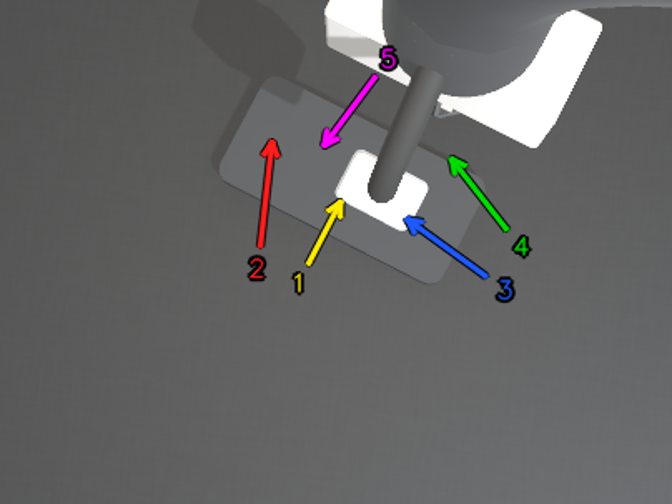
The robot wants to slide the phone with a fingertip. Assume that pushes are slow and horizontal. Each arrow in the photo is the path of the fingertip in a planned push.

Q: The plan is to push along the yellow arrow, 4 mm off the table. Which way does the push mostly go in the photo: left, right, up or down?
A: up

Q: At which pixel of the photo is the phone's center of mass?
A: (351, 180)

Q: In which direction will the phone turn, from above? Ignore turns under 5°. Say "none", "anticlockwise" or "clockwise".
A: none
